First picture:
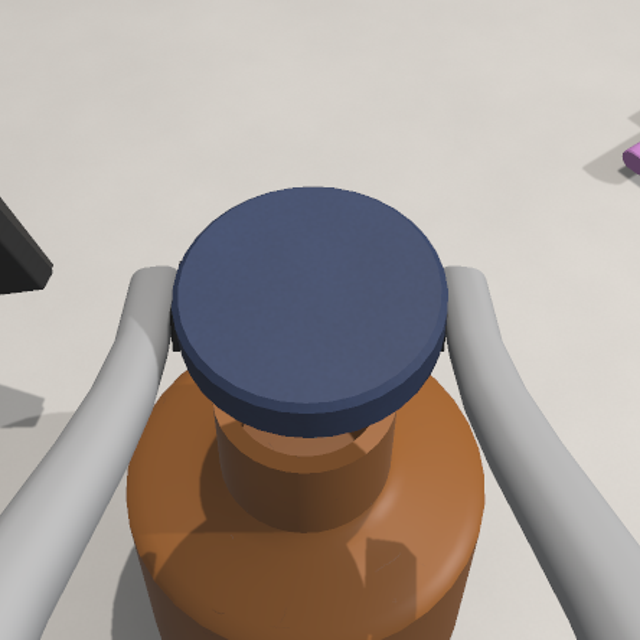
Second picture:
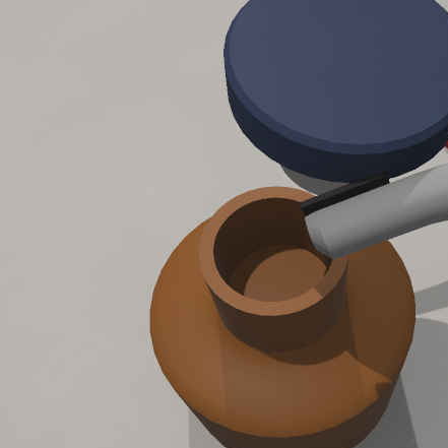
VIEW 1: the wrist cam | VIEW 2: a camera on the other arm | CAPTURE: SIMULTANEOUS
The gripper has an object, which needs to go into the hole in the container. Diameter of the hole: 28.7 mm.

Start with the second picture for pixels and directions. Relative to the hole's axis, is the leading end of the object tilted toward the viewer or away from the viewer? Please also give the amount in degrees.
away, 1°
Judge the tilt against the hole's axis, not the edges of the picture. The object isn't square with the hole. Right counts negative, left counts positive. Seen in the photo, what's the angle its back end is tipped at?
-4°
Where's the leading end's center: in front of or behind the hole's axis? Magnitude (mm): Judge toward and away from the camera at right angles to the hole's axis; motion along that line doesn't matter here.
behind, 4.2 mm
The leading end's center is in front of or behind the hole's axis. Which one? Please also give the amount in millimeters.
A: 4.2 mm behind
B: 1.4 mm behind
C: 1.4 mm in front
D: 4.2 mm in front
A
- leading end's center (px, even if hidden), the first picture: (313, 370)
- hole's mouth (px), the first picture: (305, 389)
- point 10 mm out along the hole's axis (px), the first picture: (305, 359)
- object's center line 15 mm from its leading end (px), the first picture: (311, 318)
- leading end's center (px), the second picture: (337, 147)
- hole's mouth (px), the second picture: (273, 247)
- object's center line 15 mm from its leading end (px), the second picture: (345, 89)
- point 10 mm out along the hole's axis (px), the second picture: (270, 223)
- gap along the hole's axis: 28.5 mm
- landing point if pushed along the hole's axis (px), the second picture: (334, 228)
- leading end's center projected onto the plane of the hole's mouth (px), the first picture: (313, 461)
